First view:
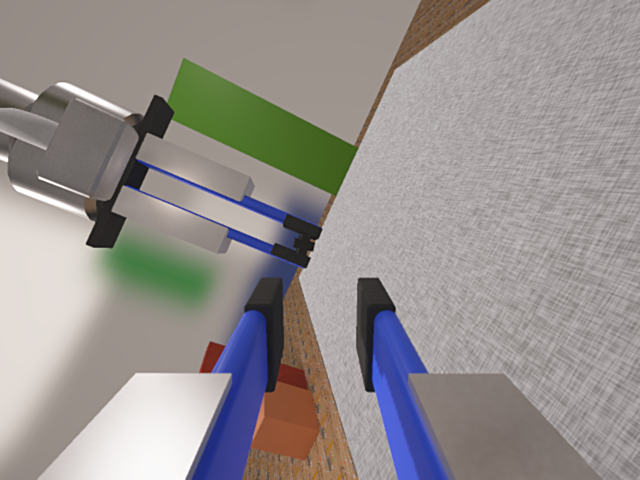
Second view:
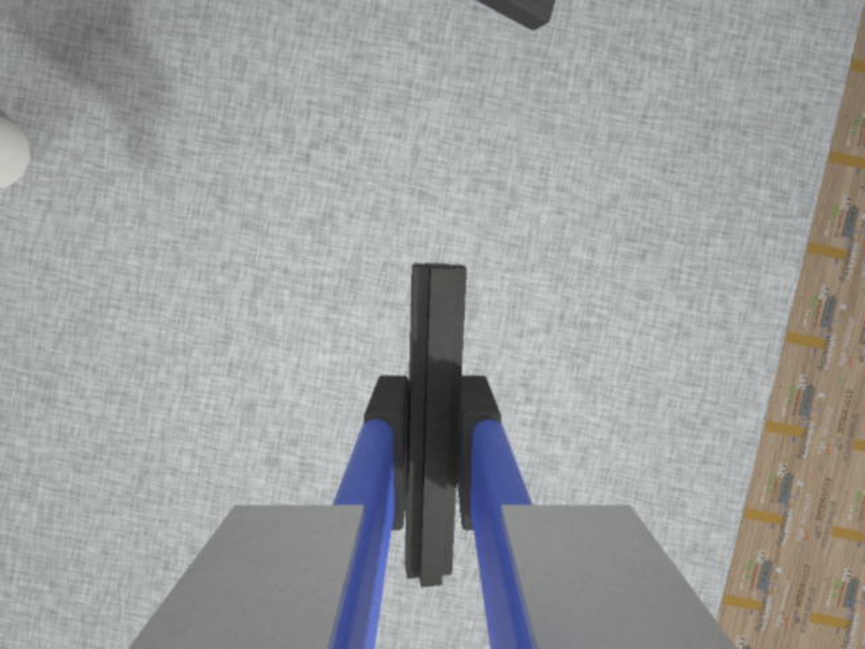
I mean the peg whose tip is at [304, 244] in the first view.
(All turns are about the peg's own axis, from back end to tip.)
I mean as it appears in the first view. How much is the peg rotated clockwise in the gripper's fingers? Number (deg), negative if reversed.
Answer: -9
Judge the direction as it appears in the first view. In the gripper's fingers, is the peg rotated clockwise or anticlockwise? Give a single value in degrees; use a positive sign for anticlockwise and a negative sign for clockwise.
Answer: +9
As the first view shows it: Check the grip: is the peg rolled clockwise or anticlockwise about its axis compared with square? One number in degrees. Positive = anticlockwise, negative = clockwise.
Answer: +9
